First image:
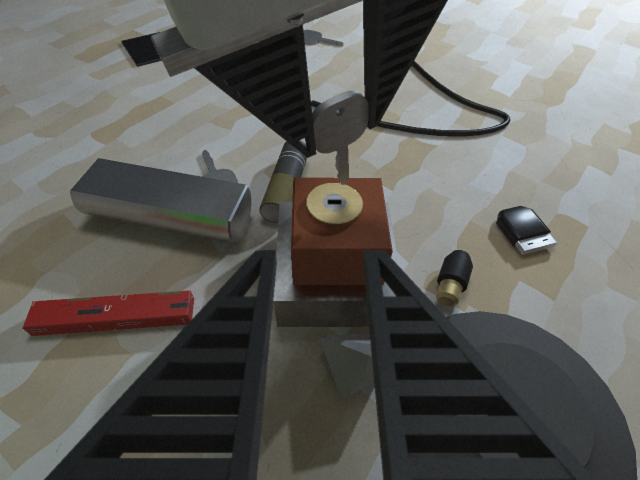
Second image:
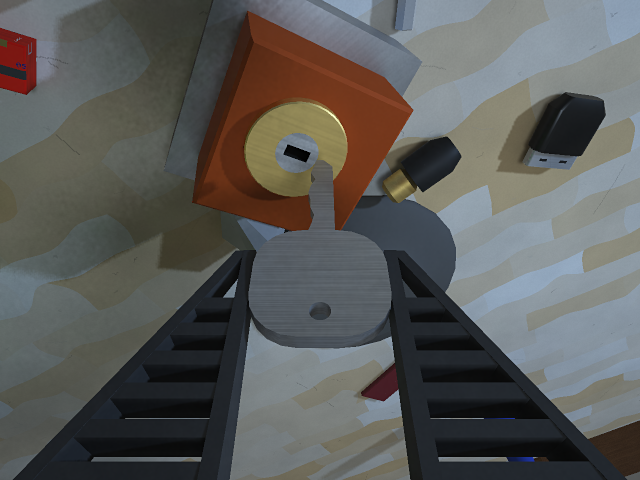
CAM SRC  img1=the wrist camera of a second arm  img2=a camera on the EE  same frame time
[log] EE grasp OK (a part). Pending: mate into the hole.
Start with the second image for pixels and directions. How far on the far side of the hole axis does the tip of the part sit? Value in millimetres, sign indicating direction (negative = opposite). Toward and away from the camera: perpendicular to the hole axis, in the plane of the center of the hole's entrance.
0
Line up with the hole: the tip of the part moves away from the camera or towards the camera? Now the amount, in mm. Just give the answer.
0 mm
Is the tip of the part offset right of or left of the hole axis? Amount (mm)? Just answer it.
5 mm right
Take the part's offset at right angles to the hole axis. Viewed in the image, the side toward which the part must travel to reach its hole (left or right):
Left
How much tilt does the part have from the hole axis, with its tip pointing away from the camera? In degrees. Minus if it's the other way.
-2.9
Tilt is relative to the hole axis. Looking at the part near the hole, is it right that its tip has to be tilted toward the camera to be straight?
No
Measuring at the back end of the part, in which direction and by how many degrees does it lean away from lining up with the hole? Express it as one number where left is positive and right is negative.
+10.4°
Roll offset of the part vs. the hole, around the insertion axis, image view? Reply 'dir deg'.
ccw 26.5
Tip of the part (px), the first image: (342, 182)
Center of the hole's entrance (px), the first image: (334, 202)
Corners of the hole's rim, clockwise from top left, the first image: (327, 199), (341, 199), (341, 204), (327, 204)
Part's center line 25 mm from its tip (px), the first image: (340, 149)
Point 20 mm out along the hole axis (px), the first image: (336, 173)
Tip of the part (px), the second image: (319, 164)
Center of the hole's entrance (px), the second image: (297, 153)
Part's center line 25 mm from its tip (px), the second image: (319, 227)
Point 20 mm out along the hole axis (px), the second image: (306, 190)
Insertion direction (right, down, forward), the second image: [-0.16, -0.62, 0.77]
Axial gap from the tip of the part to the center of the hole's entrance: 10 mm
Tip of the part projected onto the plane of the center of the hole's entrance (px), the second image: (314, 147)
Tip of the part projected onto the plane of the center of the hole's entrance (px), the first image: (341, 197)
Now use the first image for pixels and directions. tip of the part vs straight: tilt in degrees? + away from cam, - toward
+9.5°
